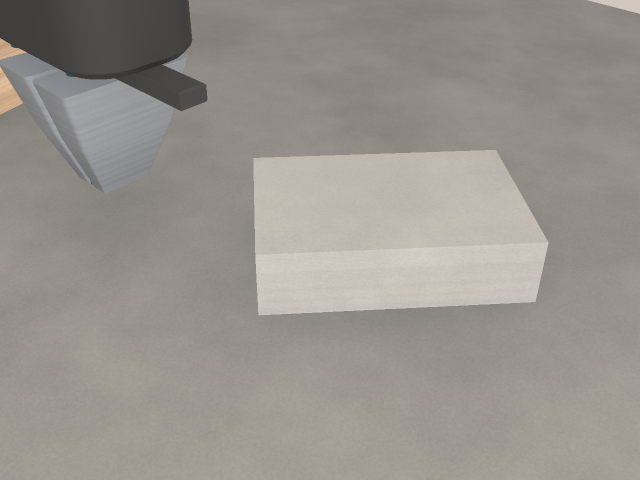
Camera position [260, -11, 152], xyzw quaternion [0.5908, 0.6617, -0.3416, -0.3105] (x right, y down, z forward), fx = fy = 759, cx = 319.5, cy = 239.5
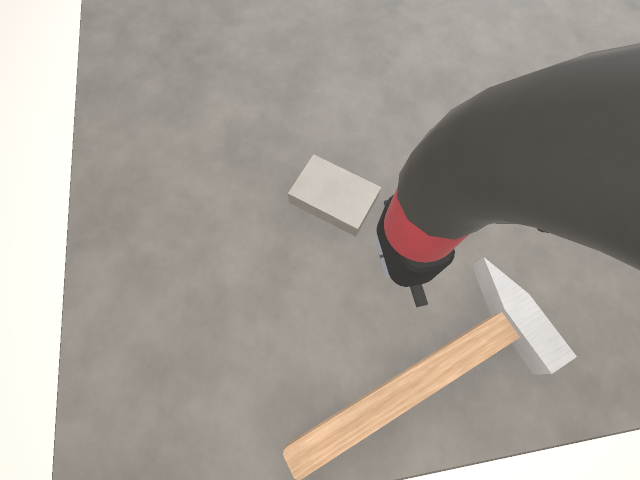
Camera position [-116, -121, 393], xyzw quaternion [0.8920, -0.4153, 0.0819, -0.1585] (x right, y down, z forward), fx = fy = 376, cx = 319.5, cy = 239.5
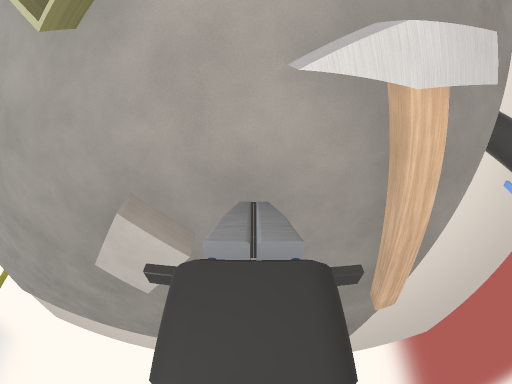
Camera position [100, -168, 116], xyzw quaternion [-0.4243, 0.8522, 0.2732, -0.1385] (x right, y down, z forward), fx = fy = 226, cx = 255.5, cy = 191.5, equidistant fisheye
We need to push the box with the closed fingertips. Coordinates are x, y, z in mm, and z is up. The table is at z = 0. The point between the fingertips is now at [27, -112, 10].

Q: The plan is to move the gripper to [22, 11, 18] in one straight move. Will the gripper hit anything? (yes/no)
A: yes

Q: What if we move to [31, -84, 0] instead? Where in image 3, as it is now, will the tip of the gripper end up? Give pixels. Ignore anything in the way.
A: [218, 217]

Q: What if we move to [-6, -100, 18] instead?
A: [269, 256]

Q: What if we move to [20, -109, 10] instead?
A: [257, 221]

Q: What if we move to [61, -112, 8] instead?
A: [217, 173]
